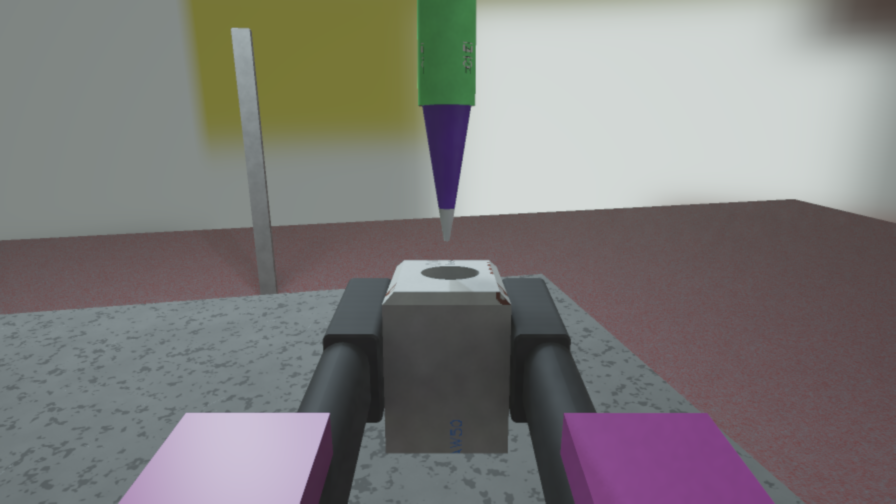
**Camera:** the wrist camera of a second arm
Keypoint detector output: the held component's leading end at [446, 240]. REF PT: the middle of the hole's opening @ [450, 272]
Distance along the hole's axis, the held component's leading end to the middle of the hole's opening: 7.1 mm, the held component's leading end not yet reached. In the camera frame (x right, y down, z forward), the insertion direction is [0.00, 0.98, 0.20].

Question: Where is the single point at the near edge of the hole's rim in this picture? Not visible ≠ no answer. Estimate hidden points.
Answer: [450, 279]
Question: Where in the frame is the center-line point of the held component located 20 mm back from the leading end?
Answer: [446, 151]
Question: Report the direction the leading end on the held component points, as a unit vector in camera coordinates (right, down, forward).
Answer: [0.00, 0.98, 0.20]
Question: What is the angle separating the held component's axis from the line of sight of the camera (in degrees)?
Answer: 80°
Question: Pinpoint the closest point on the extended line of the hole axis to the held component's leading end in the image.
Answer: [450, 241]
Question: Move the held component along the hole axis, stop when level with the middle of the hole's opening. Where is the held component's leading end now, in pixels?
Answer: [446, 271]
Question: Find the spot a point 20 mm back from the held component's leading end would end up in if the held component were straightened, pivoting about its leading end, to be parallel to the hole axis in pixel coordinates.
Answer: [446, 151]
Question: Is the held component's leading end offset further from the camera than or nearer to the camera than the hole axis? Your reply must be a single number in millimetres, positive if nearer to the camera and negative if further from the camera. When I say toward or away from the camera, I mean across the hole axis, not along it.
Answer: -1.3
